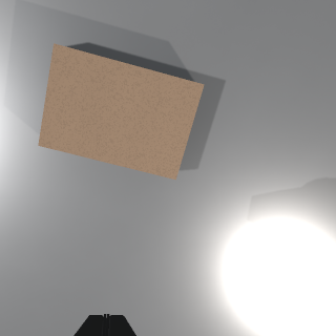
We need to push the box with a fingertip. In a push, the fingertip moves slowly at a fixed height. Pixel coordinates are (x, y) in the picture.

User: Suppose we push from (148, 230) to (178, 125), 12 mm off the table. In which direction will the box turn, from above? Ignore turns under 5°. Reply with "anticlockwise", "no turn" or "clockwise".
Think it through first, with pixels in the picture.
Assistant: In the picture, it goes mostly up.
The center of mass is at (118, 114).
The push's line passes right of the center of mass.
Pushing up, right of the center of mass, turns it counterclockwise.
Answer: anticlockwise
